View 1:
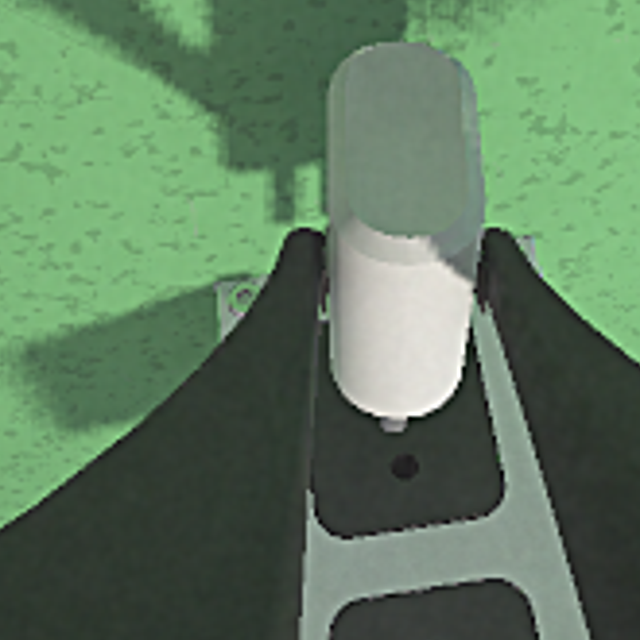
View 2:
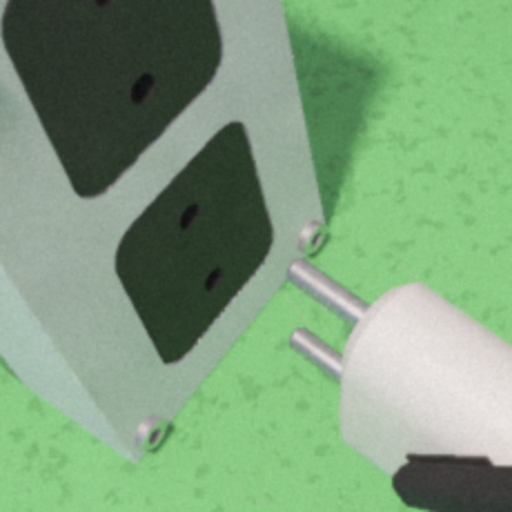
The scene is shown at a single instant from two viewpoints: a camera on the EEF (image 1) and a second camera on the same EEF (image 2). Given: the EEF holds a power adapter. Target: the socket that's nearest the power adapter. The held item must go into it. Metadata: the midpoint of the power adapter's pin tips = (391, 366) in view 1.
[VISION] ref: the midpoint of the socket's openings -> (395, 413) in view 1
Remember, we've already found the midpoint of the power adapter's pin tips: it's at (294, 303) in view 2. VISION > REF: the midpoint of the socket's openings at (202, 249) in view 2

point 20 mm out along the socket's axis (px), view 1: (391, 365)
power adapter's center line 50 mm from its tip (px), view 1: (402, 177)
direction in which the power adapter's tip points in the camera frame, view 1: [0.00, 0.65, 0.76]
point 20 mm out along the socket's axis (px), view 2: (295, 303)
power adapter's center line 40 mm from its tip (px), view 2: (495, 448)
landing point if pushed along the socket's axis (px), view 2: (201, 249)
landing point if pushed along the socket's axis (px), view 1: (396, 414)
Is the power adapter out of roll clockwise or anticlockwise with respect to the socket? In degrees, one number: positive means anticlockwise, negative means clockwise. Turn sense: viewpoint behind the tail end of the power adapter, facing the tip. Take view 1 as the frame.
-7
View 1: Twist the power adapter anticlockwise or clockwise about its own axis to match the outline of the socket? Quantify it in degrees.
anticlockwise, 7°
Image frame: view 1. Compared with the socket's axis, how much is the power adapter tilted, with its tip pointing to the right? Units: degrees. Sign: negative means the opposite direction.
-4
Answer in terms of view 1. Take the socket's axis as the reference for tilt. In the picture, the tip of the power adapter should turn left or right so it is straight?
right
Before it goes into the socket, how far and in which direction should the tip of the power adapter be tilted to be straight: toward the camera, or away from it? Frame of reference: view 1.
4° away from the camera
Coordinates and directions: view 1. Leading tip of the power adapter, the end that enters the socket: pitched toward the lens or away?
Toward the lens
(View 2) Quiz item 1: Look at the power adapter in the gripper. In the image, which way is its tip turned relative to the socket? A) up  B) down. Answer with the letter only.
A
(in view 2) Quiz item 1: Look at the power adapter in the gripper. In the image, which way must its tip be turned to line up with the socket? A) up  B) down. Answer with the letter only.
B
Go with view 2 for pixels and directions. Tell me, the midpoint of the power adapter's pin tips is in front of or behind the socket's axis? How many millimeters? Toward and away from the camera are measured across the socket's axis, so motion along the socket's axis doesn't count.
0 mm
